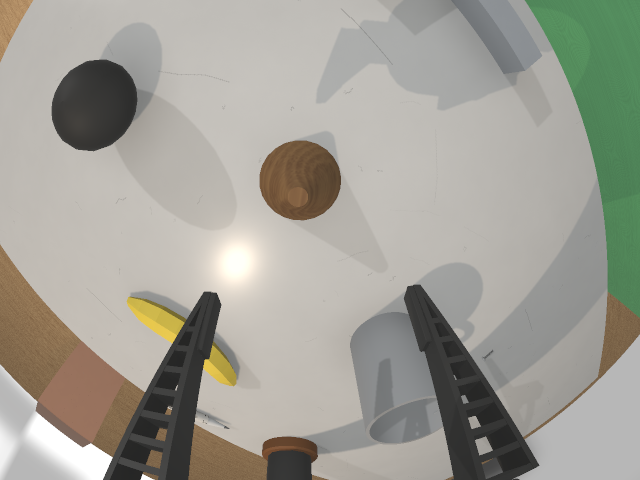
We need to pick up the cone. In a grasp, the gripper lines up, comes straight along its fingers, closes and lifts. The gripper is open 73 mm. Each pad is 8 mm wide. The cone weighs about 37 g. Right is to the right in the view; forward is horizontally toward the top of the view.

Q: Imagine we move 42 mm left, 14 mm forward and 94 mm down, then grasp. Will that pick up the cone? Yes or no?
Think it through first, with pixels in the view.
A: Open fingertips: [198, 203] and [302, 197]
Their height above the table: 28 mm
Way in: a finger hits the cone at [302, 206].
Answer: No
